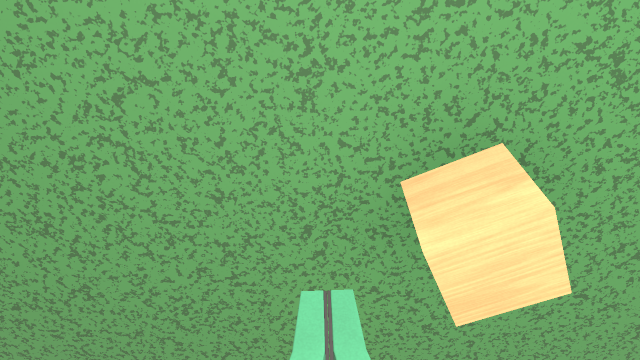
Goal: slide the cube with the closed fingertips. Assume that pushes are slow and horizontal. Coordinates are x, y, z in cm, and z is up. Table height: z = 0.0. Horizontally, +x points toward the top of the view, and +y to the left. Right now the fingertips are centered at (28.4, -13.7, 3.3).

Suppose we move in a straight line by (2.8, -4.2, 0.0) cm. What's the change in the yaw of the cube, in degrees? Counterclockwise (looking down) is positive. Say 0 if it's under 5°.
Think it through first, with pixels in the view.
The push goes from (327, 300) to (468, 234).
In the view, it goes mostly right.
The center of mass is at (479, 233). Projected to the push's height, it's at (495, 263).
The push's line passes above the center of mass.
Pushing right, above the center of mass, turns it clockwise.
Answer: -39
